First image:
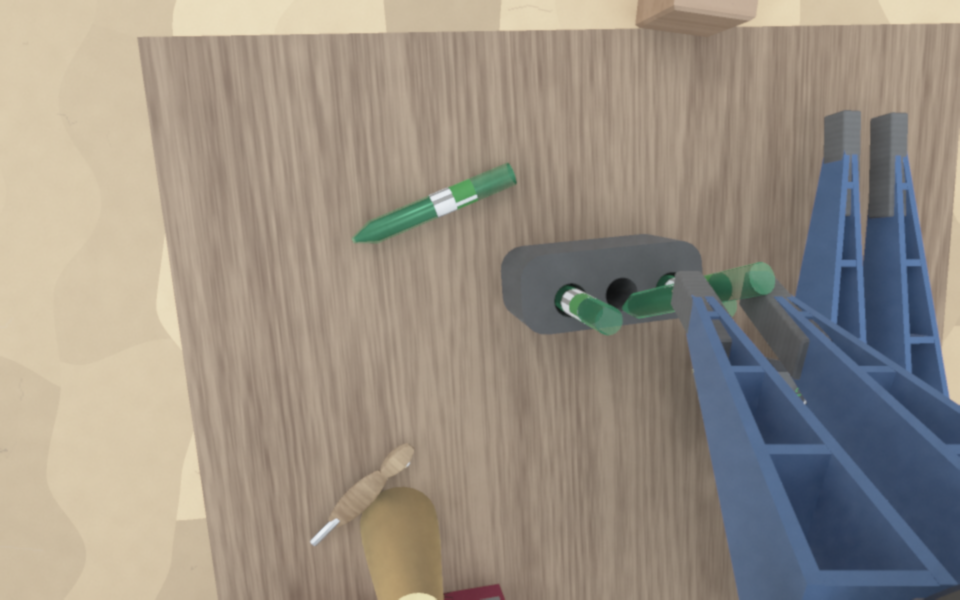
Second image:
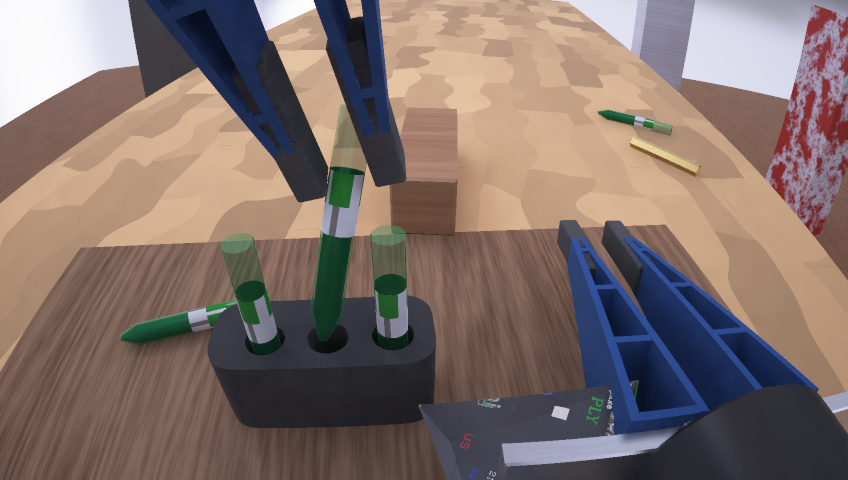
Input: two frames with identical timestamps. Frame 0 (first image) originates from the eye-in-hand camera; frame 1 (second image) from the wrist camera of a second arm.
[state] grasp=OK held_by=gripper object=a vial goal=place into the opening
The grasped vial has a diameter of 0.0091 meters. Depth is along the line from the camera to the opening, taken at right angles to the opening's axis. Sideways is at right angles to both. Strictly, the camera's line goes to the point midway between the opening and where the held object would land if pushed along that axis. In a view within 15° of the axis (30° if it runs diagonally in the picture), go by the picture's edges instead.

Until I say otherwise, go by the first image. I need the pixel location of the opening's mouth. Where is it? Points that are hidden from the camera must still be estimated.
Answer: (621, 294)

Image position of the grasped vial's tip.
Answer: (624, 308)

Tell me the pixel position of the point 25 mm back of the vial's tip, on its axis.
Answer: (668, 298)

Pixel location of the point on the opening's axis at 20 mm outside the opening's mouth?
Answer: (645, 304)

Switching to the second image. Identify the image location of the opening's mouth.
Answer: (327, 337)

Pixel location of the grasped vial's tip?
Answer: (323, 339)

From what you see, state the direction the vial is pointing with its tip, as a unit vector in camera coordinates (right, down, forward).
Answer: [-0.19, 0.94, 0.29]

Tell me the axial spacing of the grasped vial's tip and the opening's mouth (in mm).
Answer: 4

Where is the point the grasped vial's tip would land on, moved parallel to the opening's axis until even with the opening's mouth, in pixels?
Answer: (325, 348)

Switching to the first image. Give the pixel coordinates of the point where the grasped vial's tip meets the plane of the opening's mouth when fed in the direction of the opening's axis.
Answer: (620, 306)

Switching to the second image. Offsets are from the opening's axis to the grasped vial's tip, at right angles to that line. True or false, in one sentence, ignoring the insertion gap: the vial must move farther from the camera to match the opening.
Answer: True, it must move farther from the camera.

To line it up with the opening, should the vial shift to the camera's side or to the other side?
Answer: the other side

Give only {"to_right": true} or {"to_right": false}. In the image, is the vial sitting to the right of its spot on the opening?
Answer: {"to_right": false}

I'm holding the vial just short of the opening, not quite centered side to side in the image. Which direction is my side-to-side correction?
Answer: Rightward.

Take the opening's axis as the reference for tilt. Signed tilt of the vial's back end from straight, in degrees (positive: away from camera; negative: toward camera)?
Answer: +14°

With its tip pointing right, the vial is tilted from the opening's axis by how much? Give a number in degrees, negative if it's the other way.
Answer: -16

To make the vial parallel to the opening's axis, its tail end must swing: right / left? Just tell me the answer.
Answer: Left

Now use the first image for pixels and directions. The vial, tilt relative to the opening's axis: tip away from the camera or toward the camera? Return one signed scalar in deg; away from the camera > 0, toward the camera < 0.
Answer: -3
